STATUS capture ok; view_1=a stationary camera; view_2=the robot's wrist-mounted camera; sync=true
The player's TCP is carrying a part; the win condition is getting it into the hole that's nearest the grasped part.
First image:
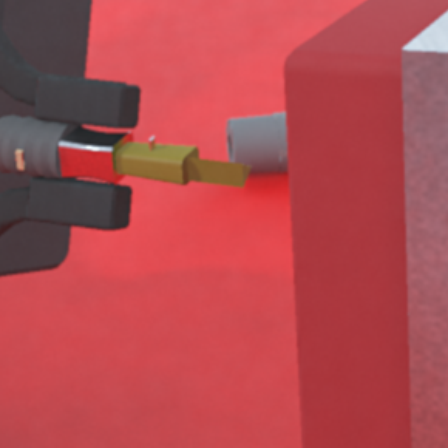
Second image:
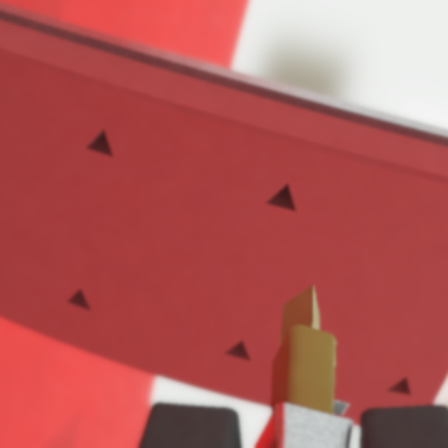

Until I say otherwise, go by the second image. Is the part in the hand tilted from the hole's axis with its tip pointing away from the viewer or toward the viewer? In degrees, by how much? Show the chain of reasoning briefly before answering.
Tip at (305, 300)
20 mm back along its center line: (301, 423)
If it were straight, that would be at (291, 422)
The difference has a component of 0.5 px away from the viewer
At about 7.55 px/mm, that's 0.5 / 7.55 = 0.1 mm
Its rear end leans asin(0.1 / 20) = 0° that way
So: 0°
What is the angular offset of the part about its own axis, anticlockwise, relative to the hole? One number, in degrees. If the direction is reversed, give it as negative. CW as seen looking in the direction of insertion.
-6
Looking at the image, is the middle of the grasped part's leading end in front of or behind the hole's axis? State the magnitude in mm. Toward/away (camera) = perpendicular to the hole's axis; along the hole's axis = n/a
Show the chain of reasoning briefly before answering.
The second image: tip at (305, 300), hole at (283, 199)
The first image: tip at (245, 172), hole at (392, 213)
Let g be the gap along the axis, d the offset away from the second image's camera, and s the offset to the right in the second image
s ≈ 5.0 mm
In the second image it looks 11.1 mm out along the axis: 0.42 g + 0.91 d - 0.06 s = 11.1
In the first image it looks 24.6 mm out along the axis: 0.96 g + 0.28 d + 0.07 s = 24.6
Solving: g = 25.0 mm, d = 1.0 mm
So: Behind, 1.0 mm
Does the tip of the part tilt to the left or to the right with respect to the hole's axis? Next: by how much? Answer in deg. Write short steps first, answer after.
Tip at (305, 300)
20 mm back along its center line: (301, 423)
If it were straight, that would be at (291, 422)
The difference has a component of 9.2 px to the right
At about 11.55 px/mm, that's 9.2 / 11.55 = 0.8 mm
Its rear end leans asin(0.8 / 20) = 2° that way, so its tip points to the left
So: Left, 2°
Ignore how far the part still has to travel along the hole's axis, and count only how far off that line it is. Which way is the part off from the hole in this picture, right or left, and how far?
Right, 5.0 mm
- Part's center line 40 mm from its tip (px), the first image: (29, 146)
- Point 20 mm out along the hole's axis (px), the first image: (276, 203)
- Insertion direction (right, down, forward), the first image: [0.95, 0.07, -0.30]
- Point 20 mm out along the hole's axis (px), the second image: (268, 265)
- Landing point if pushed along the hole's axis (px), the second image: (314, 210)
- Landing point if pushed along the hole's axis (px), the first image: (391, 184)
